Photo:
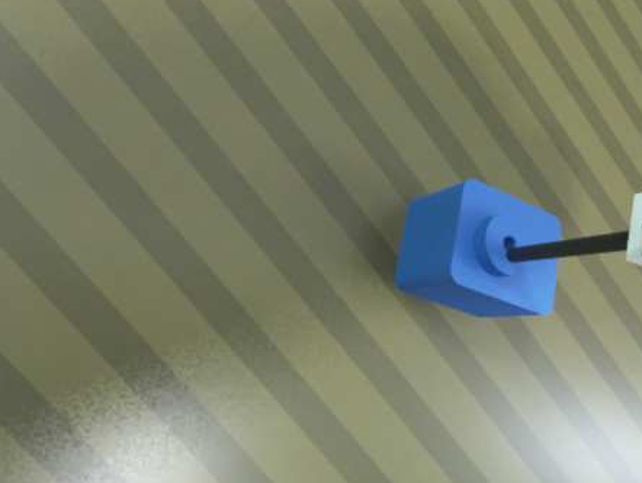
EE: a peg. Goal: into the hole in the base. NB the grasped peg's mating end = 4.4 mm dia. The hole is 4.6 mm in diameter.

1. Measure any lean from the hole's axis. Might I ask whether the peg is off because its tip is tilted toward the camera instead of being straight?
No

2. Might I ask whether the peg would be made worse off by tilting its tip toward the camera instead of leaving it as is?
No

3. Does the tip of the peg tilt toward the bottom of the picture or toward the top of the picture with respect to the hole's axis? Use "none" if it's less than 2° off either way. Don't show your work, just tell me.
none

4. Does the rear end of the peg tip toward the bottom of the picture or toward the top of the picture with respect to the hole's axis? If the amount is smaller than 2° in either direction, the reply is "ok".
ok

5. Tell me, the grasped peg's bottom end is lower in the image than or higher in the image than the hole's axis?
lower

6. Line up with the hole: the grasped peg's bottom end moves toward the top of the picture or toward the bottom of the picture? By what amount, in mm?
3.3 mm up

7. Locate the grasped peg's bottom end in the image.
[512, 255]

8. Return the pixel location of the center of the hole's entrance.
[510, 243]

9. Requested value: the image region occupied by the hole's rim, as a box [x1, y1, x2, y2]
[504, 236, 515, 251]

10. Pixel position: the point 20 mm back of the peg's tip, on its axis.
[566, 248]

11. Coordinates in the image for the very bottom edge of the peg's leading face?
[513, 262]

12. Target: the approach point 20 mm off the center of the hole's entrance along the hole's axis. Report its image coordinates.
[568, 232]

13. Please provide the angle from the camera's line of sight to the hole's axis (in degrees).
45.9

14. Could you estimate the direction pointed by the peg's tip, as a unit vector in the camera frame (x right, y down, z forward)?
[-0.36, 0.11, 0.93]

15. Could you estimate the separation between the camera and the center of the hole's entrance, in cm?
16.7 cm

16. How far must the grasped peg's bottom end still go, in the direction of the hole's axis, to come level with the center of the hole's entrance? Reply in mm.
0.4 mm

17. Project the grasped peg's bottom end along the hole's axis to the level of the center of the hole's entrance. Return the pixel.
[511, 255]
